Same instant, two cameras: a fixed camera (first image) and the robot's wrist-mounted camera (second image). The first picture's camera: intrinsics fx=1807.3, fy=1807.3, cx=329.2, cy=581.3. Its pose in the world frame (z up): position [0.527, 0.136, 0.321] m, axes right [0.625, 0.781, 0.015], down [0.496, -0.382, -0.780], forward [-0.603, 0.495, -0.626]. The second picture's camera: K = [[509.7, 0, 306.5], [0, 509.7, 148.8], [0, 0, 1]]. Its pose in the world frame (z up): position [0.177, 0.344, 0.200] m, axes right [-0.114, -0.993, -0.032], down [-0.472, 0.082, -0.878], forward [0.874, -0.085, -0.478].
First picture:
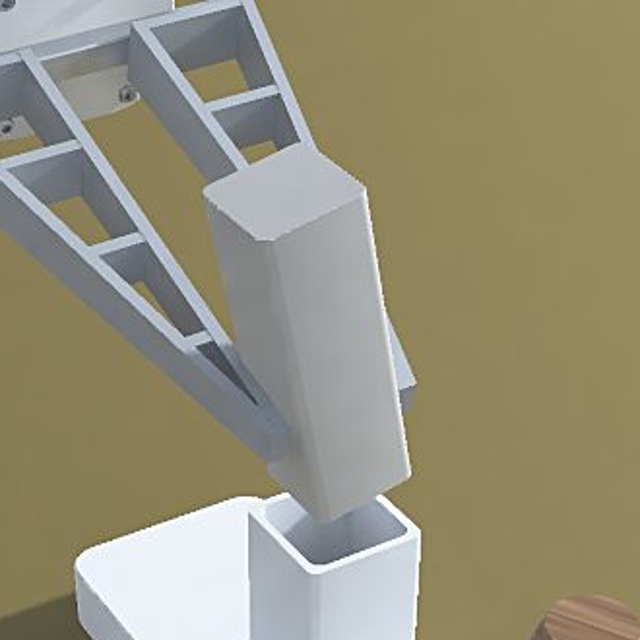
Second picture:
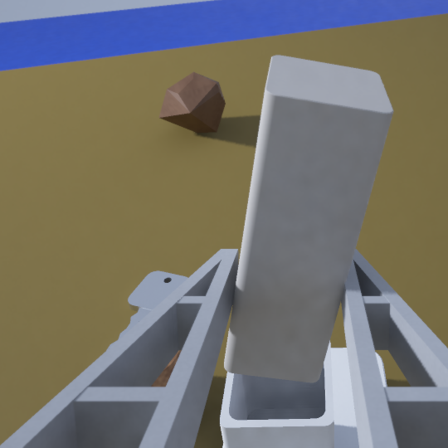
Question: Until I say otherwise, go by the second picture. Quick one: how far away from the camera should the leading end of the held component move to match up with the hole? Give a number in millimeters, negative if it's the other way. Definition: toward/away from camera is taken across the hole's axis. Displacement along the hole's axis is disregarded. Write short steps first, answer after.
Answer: The second picture: bottom at (274, 339), hole at (279, 376)
The first picture: bottom at (338, 472), hole at (333, 520)
Let g be the gap along the axis, d the offset away from the second picture's camera, and s the offset to the right in the second picture
s ≈ -0.4 mm
In the second picture it looks 9.2 mm out along the axis: 0.61 g + 0.79 d = 9.2
In the first picture it looks 10.7 mm out along the axis: 0.8 g - 0.46 d - 0.39 s = 10.7
Solving: g = 13.8 mm, d = 1.0 mm
=> -1.0
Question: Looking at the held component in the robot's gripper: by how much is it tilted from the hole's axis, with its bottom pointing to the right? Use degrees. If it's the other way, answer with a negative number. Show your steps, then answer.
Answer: Bottom at (274, 339)
50 mm back along its center line: (306, 183)
If it were straight, that would be at (260, 183)
The difference has a component of 46.4 px to the right
At about 4.45 px/mm, that's 46.4 / 4.45 = 10.4 mm
Its rear end leans asin(10.4 / 50) = 12° that way, so its bottom points to the left
=> -12
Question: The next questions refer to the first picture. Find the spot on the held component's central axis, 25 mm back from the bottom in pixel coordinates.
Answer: (321, 386)
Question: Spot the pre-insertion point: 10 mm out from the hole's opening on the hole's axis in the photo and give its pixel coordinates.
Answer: (334, 484)
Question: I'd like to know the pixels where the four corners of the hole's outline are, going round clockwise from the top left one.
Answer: (255, 508), (350, 475), (412, 532), (315, 568)
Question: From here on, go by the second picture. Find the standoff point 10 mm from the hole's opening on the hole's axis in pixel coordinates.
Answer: (277, 351)
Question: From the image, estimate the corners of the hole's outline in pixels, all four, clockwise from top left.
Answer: (238, 340), (323, 338), (326, 418), (227, 420)
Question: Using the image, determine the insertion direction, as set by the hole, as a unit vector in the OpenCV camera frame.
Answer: [0.03, 0.88, 0.48]
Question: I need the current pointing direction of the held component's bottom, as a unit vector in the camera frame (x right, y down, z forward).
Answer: [-0.18, 0.88, 0.45]
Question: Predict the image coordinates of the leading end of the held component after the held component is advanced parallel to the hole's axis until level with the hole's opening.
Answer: (277, 373)
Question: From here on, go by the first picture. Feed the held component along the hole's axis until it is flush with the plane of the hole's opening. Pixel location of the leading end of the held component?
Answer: (337, 521)
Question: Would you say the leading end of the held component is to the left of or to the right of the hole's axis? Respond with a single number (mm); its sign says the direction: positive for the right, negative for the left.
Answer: +0.9
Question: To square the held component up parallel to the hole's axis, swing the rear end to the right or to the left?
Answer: right
